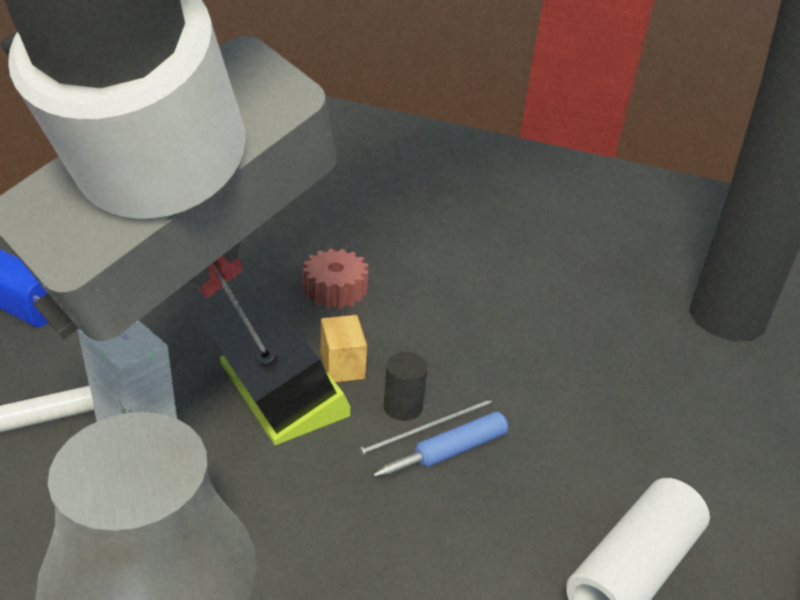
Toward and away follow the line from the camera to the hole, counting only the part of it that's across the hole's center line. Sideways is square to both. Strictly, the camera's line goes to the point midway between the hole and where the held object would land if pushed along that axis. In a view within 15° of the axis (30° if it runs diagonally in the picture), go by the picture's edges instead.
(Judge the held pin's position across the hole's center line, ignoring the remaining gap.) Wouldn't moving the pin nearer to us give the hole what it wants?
No
